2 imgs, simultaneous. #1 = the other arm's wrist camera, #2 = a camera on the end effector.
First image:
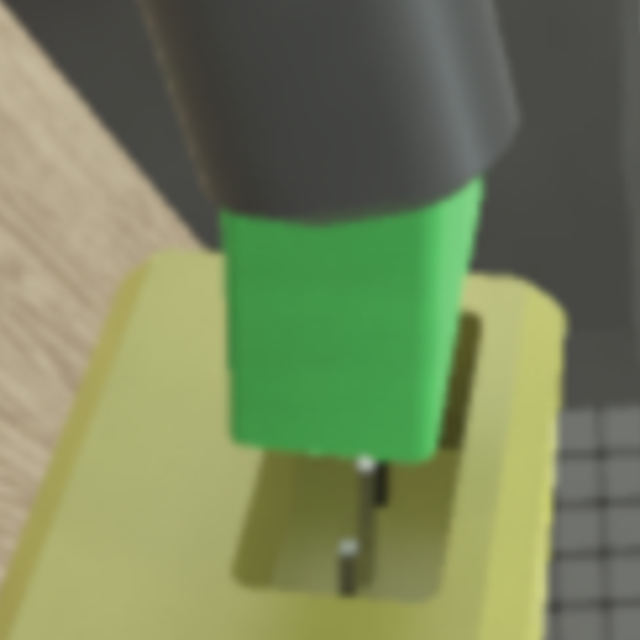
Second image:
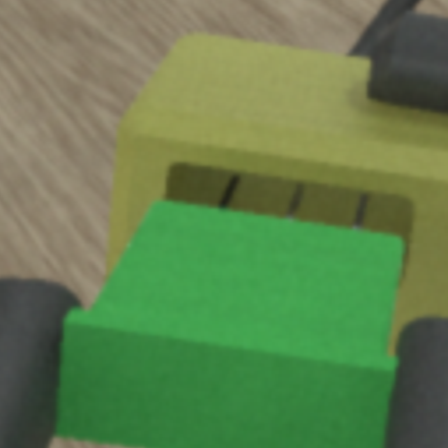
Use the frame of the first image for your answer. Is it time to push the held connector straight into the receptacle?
Yes. It's lined up and straight, so push it straight in.
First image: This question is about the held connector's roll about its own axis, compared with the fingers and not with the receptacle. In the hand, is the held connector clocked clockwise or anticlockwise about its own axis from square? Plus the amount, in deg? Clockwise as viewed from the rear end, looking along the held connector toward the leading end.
clockwise, 4 deg
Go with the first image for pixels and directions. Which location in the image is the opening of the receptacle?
[366, 437]
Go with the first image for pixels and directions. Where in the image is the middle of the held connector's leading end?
[363, 311]
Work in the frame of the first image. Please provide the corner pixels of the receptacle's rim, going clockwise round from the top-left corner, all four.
[306, 295], [486, 311], [438, 605], [225, 586]
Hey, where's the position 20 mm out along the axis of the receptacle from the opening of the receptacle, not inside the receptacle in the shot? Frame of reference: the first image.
[368, 57]
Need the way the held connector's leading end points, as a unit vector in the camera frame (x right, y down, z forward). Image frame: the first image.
[-0.06, 0.80, 0.60]
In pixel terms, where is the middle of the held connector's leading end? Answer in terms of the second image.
[273, 263]
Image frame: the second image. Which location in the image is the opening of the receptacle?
[286, 227]
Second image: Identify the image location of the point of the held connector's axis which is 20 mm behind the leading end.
[230, 384]
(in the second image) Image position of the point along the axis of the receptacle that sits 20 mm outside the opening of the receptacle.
[249, 336]
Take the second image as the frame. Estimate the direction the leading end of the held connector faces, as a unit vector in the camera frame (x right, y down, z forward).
[0.03, -0.31, 0.95]
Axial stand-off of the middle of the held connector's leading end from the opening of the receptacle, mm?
7.1 mm
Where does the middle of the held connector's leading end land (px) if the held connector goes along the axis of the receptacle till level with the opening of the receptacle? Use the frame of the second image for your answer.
[285, 228]
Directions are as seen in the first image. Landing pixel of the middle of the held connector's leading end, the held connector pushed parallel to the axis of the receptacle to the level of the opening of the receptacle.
[363, 435]
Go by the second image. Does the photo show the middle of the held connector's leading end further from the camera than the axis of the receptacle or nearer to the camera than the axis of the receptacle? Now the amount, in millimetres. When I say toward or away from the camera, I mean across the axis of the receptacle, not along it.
further, 0.2 mm
